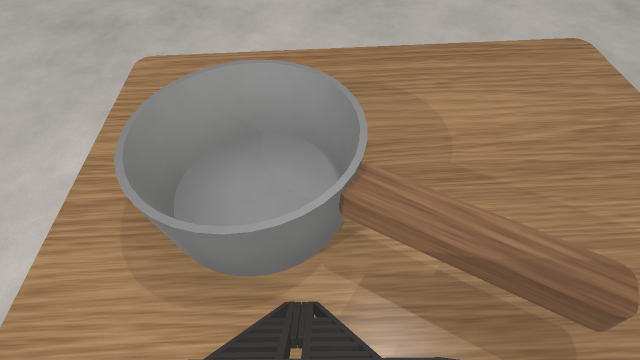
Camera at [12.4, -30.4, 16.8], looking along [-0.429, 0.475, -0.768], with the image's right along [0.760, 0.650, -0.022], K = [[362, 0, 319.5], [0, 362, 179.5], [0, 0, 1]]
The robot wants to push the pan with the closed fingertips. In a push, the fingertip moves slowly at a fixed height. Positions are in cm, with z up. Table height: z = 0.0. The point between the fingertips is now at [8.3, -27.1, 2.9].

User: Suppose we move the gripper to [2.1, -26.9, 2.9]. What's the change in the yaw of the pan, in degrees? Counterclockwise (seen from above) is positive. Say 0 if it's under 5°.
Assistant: -22

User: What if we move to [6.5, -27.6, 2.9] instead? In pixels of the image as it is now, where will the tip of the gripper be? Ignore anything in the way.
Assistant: [260, 287]

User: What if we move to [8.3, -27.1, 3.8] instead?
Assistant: [300, 297]
